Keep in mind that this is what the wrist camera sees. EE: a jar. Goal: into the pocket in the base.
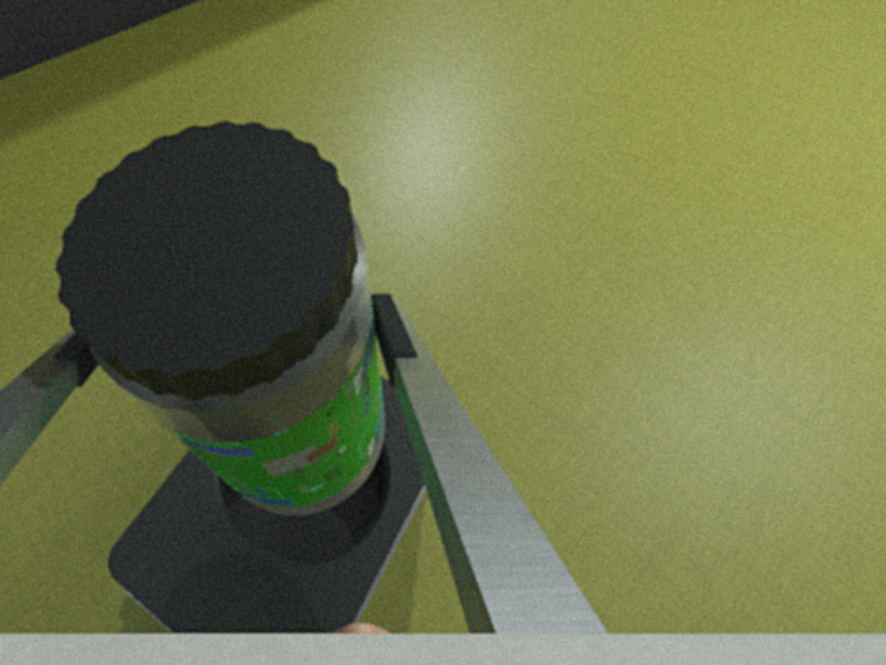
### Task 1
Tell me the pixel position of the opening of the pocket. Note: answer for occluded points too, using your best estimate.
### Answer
[301, 465]
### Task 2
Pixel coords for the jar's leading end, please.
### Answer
[298, 421]
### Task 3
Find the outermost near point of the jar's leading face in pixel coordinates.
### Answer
[301, 509]
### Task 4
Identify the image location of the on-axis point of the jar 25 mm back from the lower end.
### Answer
[286, 397]
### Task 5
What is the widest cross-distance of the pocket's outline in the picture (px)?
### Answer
173
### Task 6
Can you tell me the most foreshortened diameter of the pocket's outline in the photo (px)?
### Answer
167
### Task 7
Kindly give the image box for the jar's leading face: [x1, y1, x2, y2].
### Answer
[220, 347, 378, 509]
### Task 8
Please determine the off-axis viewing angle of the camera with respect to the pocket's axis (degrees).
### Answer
18
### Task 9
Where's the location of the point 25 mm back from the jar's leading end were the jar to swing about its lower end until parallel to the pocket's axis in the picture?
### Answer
[298, 391]
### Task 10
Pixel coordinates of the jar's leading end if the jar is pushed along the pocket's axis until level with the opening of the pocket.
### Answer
[299, 464]
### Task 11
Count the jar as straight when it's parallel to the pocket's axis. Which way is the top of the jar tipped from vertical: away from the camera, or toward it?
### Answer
toward
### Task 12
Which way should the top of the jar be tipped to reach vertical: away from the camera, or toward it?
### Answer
away
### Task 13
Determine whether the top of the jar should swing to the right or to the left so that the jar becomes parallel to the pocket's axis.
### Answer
Right
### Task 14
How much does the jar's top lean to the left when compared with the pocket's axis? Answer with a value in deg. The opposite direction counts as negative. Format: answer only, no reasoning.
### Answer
8
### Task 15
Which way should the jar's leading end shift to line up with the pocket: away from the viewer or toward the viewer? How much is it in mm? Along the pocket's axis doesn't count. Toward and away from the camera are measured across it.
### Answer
0 mm
